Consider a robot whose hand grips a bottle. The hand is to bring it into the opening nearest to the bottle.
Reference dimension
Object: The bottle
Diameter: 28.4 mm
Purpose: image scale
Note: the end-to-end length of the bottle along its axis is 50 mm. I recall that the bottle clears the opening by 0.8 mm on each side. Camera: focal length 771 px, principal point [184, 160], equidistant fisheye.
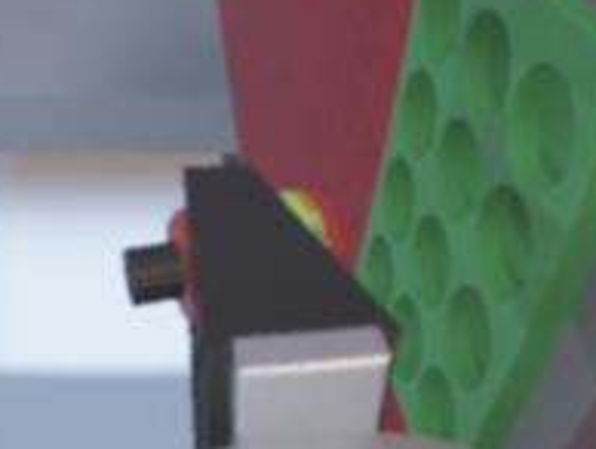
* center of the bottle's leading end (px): [326, 243]
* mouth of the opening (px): [502, 242]
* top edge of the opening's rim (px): [500, 183]
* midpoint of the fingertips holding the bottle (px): [217, 235]
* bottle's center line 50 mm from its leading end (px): [127, 278]
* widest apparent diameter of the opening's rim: 118 px
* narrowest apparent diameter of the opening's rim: 56 px
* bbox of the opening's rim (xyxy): [476, 183, 532, 301]
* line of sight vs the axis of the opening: 61°
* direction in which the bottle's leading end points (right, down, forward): [0.97, -0.13, 0.22]
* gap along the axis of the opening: 0.0450 m
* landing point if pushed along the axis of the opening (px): [486, 239]

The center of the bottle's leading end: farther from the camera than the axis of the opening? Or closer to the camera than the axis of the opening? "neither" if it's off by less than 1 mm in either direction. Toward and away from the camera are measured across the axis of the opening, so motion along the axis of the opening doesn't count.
farther

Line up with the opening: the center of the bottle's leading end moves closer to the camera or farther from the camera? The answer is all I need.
closer

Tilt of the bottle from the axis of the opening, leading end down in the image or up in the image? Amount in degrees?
up, 9°

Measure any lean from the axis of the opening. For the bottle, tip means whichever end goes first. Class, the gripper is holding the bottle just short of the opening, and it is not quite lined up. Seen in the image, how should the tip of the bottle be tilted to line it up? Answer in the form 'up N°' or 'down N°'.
down 9°

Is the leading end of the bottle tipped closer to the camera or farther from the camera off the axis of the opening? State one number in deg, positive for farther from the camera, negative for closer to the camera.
7

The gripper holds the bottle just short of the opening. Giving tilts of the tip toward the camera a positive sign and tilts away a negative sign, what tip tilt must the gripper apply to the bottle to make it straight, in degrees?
+7°
